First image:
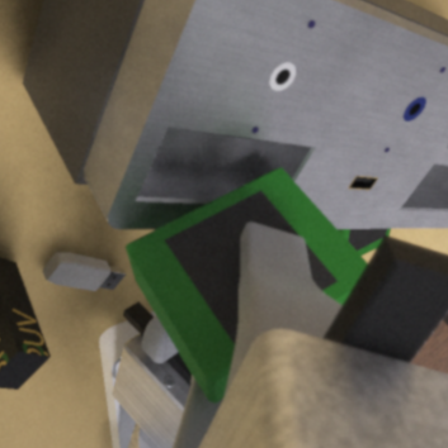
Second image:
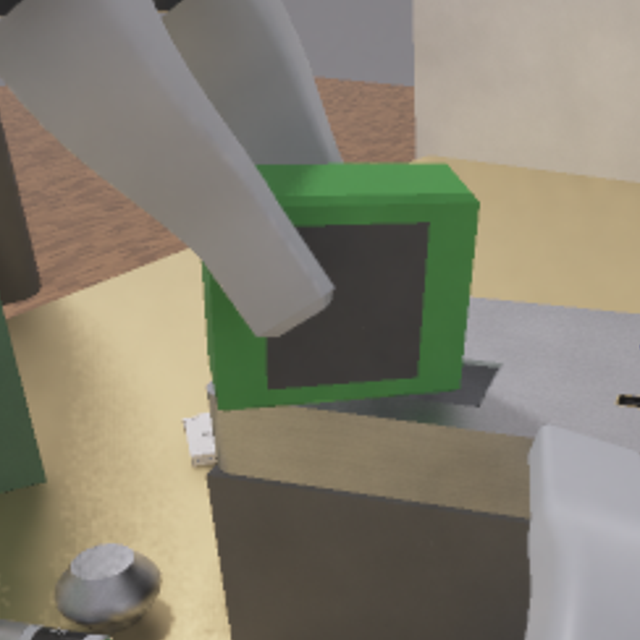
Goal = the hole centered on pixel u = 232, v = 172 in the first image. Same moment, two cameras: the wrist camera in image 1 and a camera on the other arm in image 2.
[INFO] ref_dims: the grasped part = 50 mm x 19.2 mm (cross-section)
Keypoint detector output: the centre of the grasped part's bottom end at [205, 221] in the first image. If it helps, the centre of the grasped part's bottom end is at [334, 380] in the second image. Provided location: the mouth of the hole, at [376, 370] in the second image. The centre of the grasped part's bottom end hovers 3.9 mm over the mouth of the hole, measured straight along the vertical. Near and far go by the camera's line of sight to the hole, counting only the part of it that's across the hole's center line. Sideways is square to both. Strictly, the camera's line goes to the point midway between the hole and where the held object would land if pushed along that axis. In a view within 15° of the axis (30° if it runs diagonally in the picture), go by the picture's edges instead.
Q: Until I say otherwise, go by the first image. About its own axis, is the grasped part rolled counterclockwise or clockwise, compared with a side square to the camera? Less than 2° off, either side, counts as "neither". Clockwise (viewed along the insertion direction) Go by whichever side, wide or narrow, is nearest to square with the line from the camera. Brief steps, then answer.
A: Across its leading end, its midline runs from [132, 259] to [272, 186]
Square to the camera, that would run from [139, 269] to [271, 173]
So it's rolled about 18° clockwise
So: Clockwise

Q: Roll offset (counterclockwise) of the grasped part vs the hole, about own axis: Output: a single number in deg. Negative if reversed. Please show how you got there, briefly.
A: Across its leading end, its midline runs from [132, 259] to [272, 186]
Matched to the hole, that would run from [138, 227] to [260, 216]
So it's rolled about 33° counterclockwise
So: 33

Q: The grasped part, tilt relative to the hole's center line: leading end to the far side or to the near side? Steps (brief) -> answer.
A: If it were straight, the grasped part would be seen about 53° from end-on
It's seen about 60° from end-on
Its rear end leans 60 - 53 = 7° to the far side, so its leading end points to the near side
So: Near side

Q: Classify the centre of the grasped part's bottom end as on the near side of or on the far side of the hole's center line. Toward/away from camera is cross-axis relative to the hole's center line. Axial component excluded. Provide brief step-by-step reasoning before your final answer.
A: The first image: leading end at [205, 221], hole at [232, 172]
The second image: leading end at [334, 380], hole at [376, 370]
Let g be the gap along the axis, d the offset away from the first image's camera, and s the offset to the right in the first image
s ≈ -14.5 mm
In the first image it looks 6.2 mm out along the axis: 0.77 g + 0.63 d + 0.04 s = 6.2
In the second image it looks -1.8 mm out along the axis: 0.91 g - 0.35 d + 0.23 s = -1.8
Solving: g = 4.0 mm, d = 5.9 mm
So: Far side

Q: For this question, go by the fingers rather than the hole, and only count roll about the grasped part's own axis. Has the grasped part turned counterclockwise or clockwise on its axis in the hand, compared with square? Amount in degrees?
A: 29° counterclockwise
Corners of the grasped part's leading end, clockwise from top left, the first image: [128, 243], [274, 169], [271, 202], [136, 273]
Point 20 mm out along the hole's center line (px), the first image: [269, 217]
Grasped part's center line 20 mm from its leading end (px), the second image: [335, 295]
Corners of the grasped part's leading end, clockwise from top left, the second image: [215, 369], [429, 353], [451, 391], [224, 411]
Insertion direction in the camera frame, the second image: [-0.01, 0.86, 0.51]
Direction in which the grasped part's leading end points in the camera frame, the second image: [-0.10, 0.81, 0.58]
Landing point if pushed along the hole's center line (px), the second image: [335, 396]
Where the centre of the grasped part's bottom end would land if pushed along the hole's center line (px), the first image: [199, 212]
